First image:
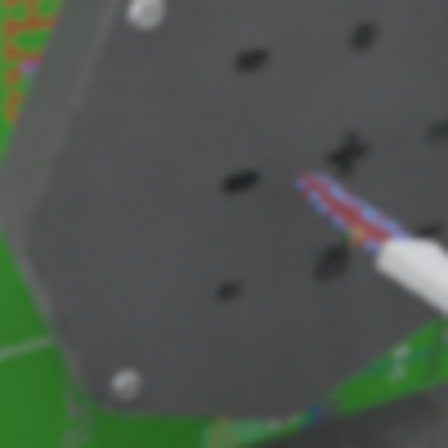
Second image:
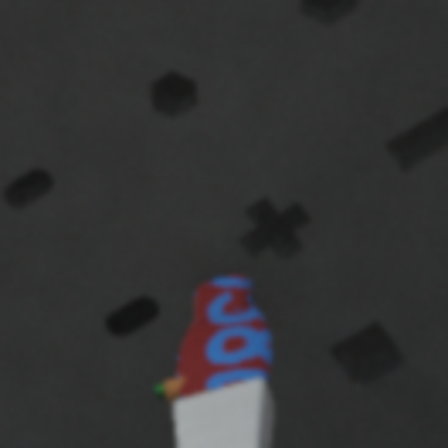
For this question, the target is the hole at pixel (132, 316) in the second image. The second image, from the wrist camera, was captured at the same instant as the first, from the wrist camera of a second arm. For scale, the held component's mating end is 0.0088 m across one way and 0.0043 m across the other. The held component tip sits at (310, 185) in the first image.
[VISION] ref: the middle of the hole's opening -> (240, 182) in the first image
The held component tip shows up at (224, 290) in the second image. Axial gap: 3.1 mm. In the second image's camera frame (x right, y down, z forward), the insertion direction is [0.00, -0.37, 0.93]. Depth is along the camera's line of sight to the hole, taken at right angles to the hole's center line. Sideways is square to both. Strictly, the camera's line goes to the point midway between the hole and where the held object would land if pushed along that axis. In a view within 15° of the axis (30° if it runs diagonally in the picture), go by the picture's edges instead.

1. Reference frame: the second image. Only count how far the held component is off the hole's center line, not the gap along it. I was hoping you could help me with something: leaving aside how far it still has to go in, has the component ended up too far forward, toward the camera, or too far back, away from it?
forward

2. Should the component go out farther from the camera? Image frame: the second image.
Yes

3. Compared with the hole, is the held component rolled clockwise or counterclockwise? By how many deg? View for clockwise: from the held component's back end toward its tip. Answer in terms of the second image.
Clockwise, 16°
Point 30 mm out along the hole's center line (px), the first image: (331, 254)
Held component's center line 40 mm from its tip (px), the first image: (441, 282)
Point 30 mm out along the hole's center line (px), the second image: (117, 434)
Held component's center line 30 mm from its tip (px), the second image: (224, 407)
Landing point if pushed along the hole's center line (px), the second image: (224, 280)
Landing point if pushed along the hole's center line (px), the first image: (302, 178)
